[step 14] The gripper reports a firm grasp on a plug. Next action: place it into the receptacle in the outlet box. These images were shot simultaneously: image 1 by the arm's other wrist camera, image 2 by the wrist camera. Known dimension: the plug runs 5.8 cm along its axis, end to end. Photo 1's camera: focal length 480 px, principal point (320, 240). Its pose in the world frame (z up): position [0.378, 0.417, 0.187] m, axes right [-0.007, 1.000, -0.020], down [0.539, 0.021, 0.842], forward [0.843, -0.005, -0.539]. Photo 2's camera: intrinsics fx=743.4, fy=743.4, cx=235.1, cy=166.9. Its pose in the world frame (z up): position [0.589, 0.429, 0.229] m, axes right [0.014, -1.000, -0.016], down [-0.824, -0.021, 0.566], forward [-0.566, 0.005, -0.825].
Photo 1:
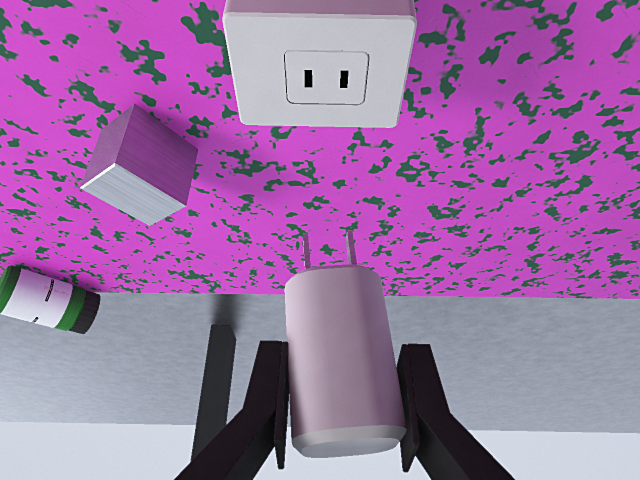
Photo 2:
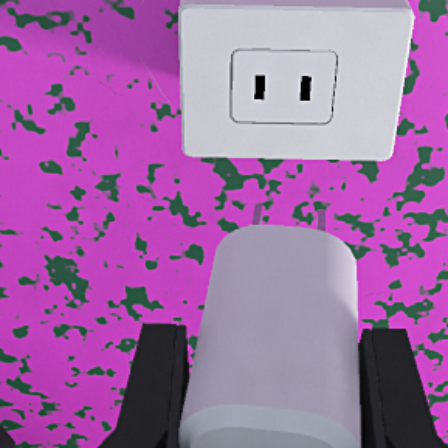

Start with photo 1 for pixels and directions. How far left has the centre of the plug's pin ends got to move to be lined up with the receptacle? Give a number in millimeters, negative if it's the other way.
1
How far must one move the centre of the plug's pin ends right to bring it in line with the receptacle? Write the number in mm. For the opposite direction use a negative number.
-1
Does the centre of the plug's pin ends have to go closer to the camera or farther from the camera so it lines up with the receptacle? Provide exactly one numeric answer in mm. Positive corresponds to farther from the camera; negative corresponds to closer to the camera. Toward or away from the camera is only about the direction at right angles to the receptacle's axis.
-5
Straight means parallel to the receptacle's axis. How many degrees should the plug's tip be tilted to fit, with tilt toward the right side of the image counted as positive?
5.7°
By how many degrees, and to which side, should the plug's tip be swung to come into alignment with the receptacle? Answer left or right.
5.7 degrees, right
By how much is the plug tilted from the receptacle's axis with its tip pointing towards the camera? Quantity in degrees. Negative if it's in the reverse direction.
-0.6
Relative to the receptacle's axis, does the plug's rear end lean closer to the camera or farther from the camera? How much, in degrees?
0.6 degrees closer
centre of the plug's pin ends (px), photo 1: (327, 236)
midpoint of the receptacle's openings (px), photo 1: (326, 79)
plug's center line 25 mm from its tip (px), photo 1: (335, 315)
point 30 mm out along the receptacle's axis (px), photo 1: (325, 140)
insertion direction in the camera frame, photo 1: [0.02, -0.84, 0.54]
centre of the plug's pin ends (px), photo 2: (289, 217)
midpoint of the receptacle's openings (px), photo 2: (282, 88)
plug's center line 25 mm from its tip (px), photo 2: (281, 306)
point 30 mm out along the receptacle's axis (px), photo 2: (287, 146)
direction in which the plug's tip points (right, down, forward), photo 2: [0.12, -0.57, 0.81]
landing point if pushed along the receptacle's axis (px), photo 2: (279, 73)
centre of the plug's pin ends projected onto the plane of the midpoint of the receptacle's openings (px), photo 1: (329, 89)
